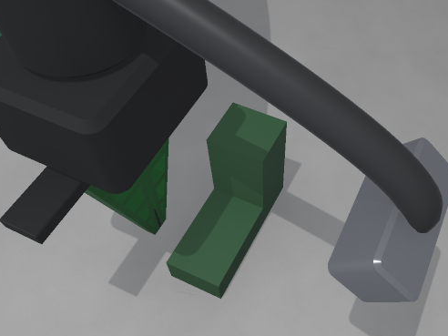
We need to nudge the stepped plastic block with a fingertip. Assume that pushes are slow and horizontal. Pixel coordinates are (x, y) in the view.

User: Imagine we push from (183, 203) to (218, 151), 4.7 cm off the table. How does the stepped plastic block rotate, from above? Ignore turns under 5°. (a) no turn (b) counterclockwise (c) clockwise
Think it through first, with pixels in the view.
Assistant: In the view, it goes mostly up.
The center of mass is at (238, 192). Projected to the push's height, it's at (235, 166).
The push's line passes left of the center of mass.
Pushing up, left of the center of mass, turns it clockwise.
Answer: c
